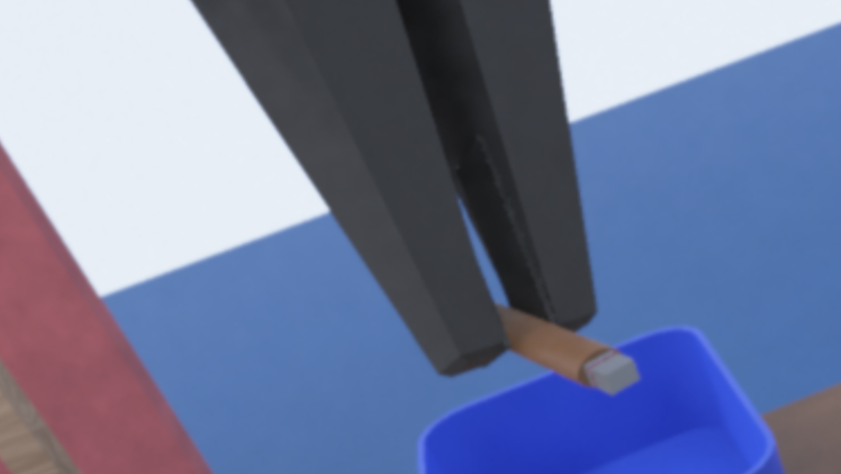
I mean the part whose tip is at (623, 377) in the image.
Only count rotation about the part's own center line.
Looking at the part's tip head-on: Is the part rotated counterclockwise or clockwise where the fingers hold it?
counterclockwise
